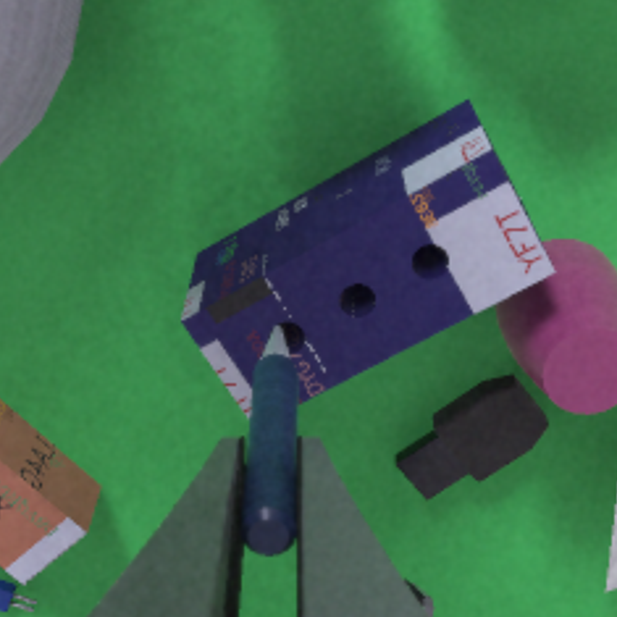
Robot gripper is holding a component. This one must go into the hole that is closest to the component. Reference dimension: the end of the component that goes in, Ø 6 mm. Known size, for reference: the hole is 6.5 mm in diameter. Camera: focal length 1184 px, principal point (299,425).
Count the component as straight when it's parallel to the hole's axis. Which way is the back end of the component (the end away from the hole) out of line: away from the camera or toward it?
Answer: Toward it
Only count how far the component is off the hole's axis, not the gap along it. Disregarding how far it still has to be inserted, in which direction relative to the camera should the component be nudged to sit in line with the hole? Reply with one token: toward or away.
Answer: away
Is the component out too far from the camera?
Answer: No
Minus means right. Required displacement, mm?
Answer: -1.9 mm
